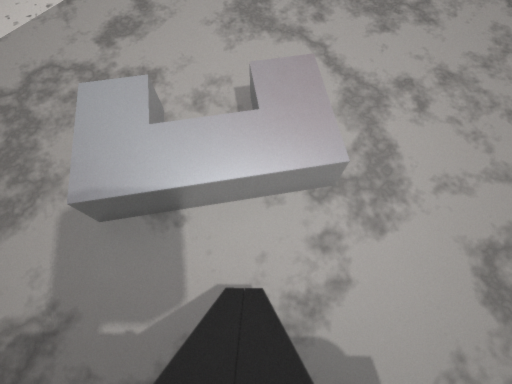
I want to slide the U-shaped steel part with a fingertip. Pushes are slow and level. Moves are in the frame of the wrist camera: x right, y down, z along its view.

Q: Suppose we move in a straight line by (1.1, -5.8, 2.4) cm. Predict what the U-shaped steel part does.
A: It slides, and turns counterclockwise by about 25° (seen from above).

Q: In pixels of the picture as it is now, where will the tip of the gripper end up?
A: (272, 141)

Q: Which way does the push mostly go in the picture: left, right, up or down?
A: up

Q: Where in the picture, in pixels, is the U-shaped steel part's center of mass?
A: (210, 142)

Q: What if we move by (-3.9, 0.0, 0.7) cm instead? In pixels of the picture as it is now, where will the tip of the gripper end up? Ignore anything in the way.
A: (140, 291)

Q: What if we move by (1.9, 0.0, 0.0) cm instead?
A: (298, 298)
